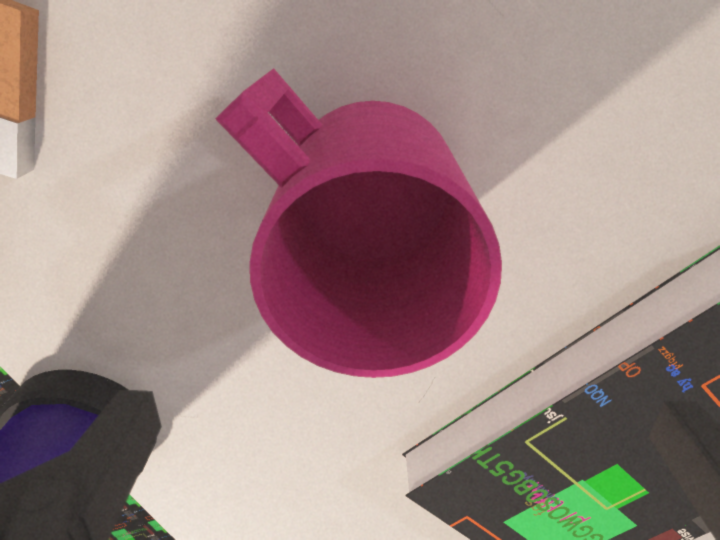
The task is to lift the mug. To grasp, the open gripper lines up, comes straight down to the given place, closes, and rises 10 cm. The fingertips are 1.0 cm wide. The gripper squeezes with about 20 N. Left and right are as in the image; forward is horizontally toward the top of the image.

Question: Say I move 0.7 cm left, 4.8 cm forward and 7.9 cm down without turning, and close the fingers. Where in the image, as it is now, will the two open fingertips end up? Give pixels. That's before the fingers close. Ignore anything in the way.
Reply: [200, 87] and [538, 94]

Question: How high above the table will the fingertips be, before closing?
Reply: 7.2 cm

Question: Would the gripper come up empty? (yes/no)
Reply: yes
